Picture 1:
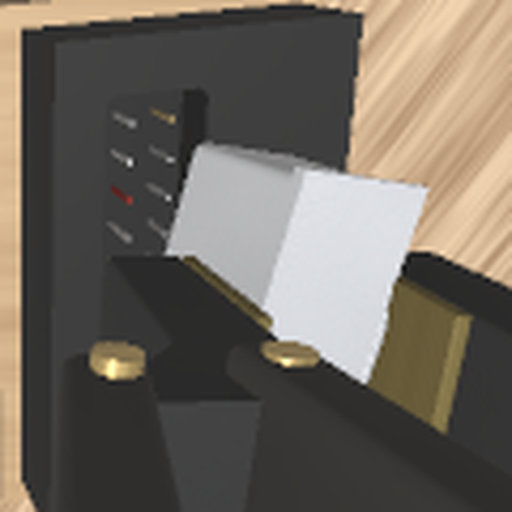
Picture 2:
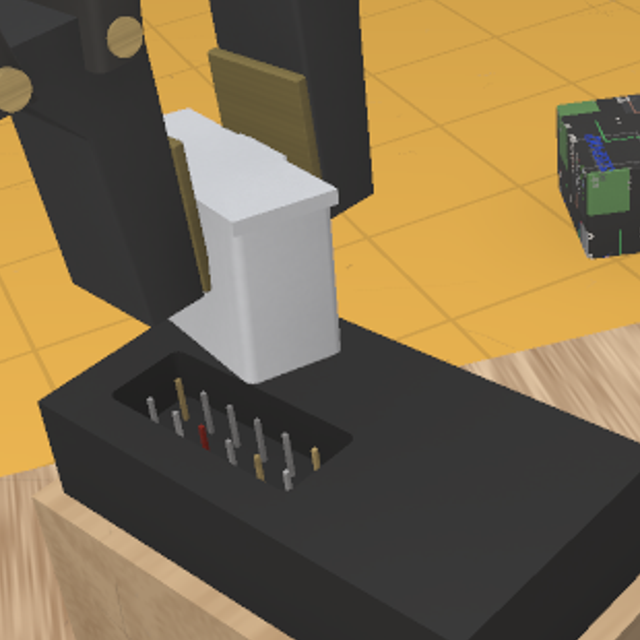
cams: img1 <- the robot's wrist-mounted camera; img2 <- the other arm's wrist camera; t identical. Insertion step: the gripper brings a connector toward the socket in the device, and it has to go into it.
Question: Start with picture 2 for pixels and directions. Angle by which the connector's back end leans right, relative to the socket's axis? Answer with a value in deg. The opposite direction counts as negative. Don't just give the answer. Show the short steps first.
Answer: Leading end at (226, 315)
20 mm back along its center line: (211, 184)
If it were straight, that would be at (203, 191)
The difference has a component of 9.2 px right
At about 7.47 px/mm, that's 9.2 / 7.47 = 1.2 mm
Its back end leans asin(1.2 / 20) = 3° that way, so its leading end points left
So: 3

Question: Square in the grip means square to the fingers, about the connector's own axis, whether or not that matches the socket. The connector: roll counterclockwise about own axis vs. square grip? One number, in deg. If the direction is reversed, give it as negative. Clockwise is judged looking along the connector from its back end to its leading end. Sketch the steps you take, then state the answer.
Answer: Across its leading end, its midline runs from (181, 330) to (270, 299)
Square in the fingers, that would run from (186, 334) to (265, 296)
So it's rolled about 10° clockwise
So: -10

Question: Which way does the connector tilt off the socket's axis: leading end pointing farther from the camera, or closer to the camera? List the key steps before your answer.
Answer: If it were straight, the connector would be seen about 57° from end-on
It's seen about 62° from end-on
Its back end leans 62 - 57 = 5° farther from the camera, so its leading end points closer to the camera
So: closer

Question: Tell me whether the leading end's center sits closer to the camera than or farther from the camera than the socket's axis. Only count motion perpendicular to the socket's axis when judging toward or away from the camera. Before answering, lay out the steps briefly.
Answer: Picture 2: leading end at (226, 315), socket at (227, 415)
Picture 1: leading end at (205, 289), socket at (151, 220)
Let g be the gap along the axis, d the offset away from picture 2's camera, and s the offset to the right in picture 2
s ≈ 2.7 mm
In picture 2 it looks 13.9 mm out along the axis: 0.8 g + 0.6 d = 13.9
In picture 1 it looks 2.9 mm across the axis (down is positive): -1.0 d - 0.06 s = 2.9
Solving: g = 19.7 mm, d = -3.1 mm
So: closer

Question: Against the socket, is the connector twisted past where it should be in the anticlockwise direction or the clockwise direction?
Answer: clockwise

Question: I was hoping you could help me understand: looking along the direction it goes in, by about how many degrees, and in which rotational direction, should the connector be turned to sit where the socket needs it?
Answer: 14° counterclockwise
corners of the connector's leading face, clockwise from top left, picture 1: (196, 141), (297, 156), (213, 424), (118, 413)
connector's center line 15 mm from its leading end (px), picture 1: (268, 325)
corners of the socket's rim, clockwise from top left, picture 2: (107, 395), (177, 349), (357, 437), (286, 493)
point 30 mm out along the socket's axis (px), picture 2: (193, 246)
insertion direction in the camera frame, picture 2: [0.14, 0.83, 0.55]
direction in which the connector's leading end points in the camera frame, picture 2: [0.09, 0.88, 0.46]
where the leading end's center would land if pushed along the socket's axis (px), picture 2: (247, 424)
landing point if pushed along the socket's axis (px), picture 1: (152, 245)
